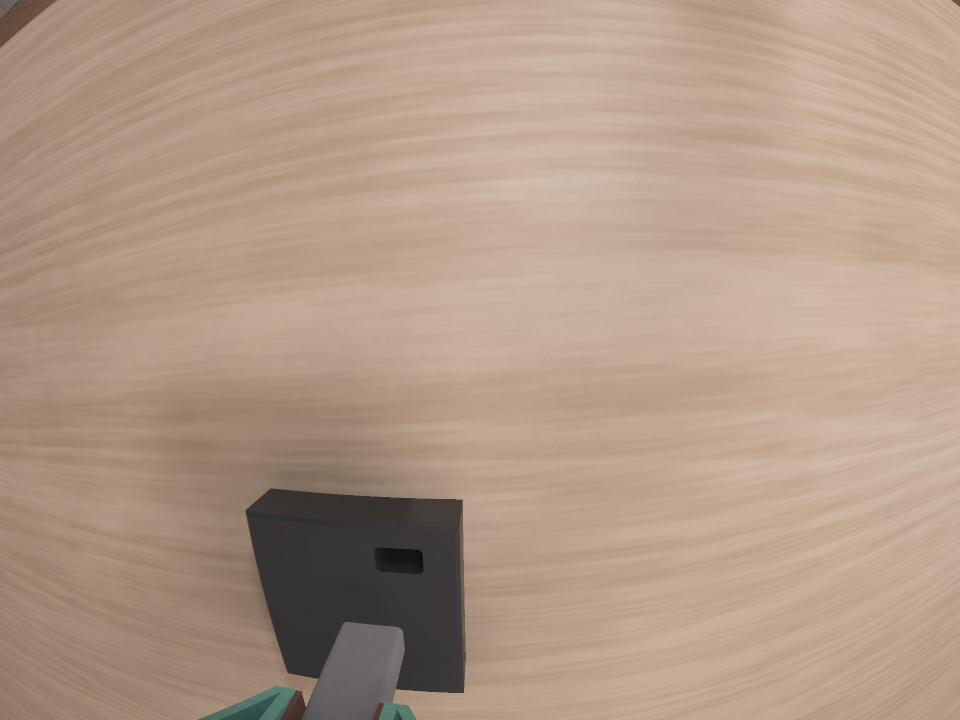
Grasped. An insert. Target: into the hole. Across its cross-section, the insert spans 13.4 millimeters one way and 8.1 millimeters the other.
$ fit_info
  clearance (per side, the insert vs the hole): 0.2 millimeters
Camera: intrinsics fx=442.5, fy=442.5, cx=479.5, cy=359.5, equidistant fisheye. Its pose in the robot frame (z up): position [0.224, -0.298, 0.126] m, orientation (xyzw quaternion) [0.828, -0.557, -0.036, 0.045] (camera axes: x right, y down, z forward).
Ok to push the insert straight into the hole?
Yes. It's lined up and straight, so push it straight in.

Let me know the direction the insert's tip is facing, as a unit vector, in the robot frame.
[-0.01, 0.00, -1.00]

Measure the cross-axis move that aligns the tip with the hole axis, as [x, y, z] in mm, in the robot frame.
[0.0, 0.0, 0.0]

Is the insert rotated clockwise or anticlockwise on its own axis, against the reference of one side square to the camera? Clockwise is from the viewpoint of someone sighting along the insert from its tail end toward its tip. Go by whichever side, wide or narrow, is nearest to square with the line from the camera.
anticlockwise
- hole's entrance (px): (398, 560)
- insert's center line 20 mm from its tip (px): (351, 703)
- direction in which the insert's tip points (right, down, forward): [0.01, -0.11, 0.99]
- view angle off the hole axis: 34 deg
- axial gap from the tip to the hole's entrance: 33 mm
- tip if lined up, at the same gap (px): (373, 637)
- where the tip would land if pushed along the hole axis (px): (398, 561)
